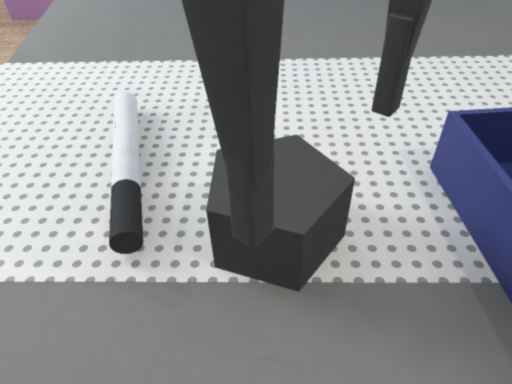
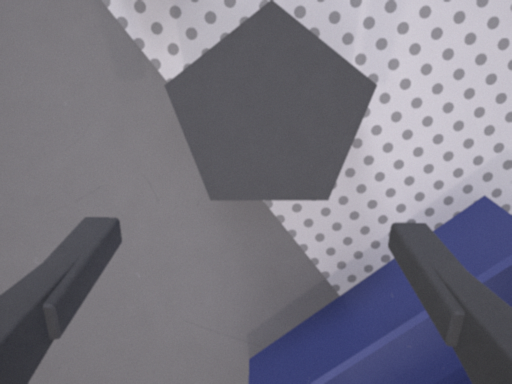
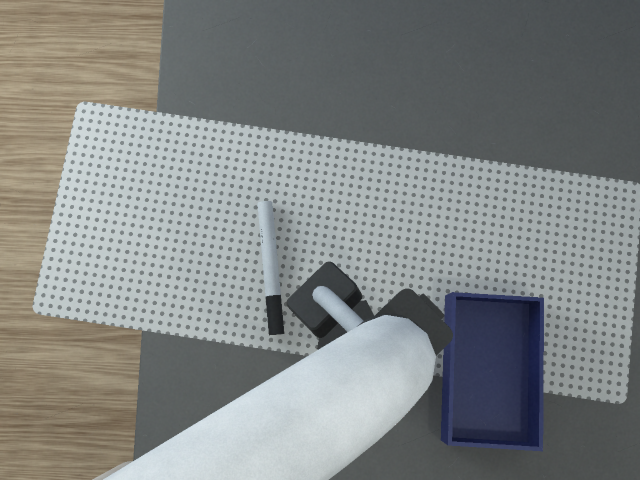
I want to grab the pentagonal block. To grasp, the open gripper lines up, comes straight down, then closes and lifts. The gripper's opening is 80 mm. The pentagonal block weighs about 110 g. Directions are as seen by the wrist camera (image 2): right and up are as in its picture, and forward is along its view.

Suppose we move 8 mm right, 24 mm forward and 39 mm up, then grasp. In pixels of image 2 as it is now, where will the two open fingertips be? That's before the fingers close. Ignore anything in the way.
(166, 114) and (388, 118)

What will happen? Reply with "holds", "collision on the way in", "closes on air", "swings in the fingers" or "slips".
holds
